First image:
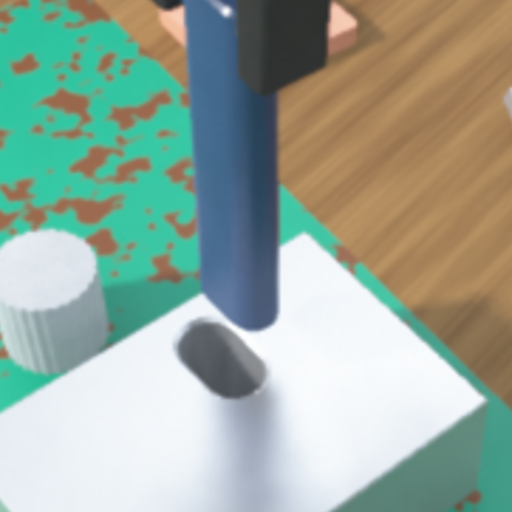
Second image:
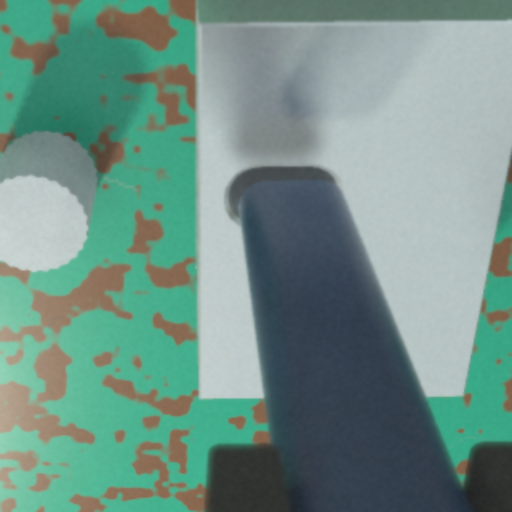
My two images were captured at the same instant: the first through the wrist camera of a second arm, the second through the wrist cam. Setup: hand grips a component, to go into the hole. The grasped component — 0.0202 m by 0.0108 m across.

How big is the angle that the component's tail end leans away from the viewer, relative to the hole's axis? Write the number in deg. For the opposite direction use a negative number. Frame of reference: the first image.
1
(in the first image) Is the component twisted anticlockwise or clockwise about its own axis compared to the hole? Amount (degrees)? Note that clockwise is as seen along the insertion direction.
0°
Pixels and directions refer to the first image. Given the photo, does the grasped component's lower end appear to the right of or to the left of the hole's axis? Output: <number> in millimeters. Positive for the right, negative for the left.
4.9
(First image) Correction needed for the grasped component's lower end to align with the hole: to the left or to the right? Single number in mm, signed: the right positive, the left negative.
-4.9
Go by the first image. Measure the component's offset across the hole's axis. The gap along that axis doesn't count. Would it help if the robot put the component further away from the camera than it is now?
No
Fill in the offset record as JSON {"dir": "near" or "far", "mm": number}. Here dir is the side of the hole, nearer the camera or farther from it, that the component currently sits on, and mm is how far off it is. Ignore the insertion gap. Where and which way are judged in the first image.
{"dir": "far", "mm": 3.5}
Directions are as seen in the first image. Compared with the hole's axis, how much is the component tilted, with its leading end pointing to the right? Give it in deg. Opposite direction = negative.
-2
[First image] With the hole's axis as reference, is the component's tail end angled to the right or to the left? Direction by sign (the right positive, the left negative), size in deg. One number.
2
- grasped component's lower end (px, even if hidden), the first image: (240, 301)
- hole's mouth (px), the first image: (221, 356)
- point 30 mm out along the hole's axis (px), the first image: (212, 267)
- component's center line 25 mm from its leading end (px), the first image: (237, 220)
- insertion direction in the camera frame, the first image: [-0.08, 0.65, 0.75]
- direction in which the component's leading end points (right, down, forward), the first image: [-0.11, 0.67, 0.73]
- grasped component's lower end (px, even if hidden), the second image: (291, 204)
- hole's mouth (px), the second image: (284, 198)
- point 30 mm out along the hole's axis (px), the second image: (302, 278)
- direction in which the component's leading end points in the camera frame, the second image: [0.00, -0.44, 0.90]
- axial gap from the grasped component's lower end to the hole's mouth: 13.8 mm
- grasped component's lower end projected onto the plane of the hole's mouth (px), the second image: (283, 172)
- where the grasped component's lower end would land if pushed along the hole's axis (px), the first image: (243, 341)
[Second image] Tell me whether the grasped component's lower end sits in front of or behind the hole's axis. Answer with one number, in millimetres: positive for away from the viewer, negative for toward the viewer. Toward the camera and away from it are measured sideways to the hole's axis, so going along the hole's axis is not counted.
-5.9
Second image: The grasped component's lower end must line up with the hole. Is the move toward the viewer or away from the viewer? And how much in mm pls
5.9 mm away
